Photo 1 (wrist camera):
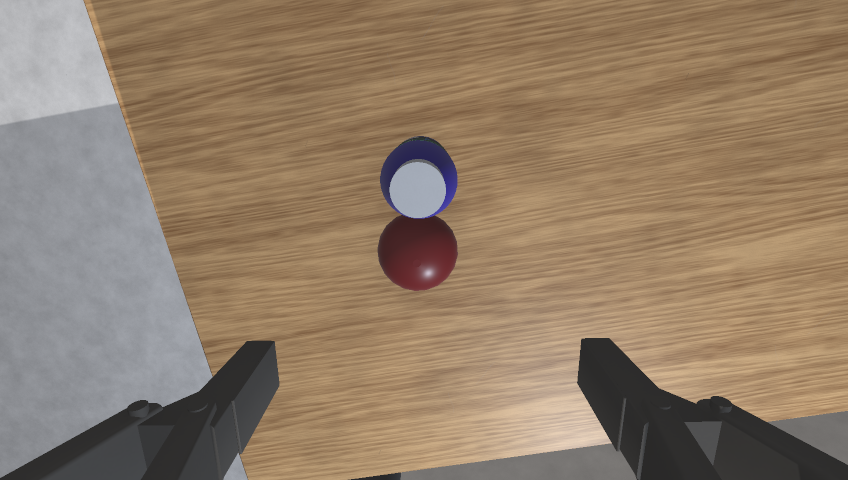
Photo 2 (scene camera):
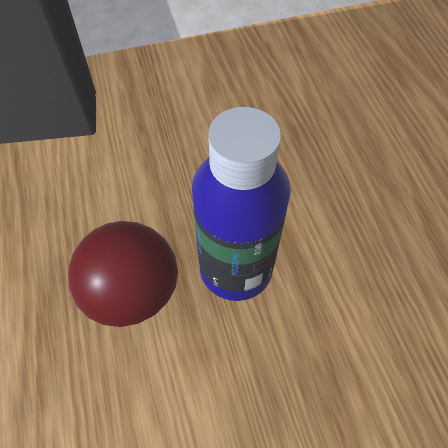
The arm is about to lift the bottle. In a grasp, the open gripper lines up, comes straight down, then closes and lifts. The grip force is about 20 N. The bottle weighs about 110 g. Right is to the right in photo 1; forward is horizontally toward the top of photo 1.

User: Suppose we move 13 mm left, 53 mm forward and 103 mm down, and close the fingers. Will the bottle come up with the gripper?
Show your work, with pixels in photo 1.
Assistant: Open fingertips: (308, 174) and (499, 172)
Their height above the table: 99 mm
Way in: clear.
The fingers overlap it by 23 mm from their tips.
Width at the pads: 32 mm
Once gripped, the pads press on it about 15° from head-on.
Weight: about 110 g
Center of mass: (419, 174), 6 mm horizontally from the middle of where it's gripped
The pads can hold that.
Answer: Yes.

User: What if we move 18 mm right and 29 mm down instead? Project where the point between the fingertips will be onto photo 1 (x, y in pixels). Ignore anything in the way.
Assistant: (472, 324)

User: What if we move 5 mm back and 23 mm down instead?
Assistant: (427, 340)

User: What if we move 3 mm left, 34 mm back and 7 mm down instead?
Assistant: (420, 433)

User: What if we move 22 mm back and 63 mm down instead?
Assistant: (427, 332)

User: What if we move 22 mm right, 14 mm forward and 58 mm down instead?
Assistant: (474, 267)

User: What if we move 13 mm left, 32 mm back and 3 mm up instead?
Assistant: (392, 444)

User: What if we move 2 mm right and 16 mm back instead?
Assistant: (434, 401)

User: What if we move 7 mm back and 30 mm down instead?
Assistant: (427, 339)
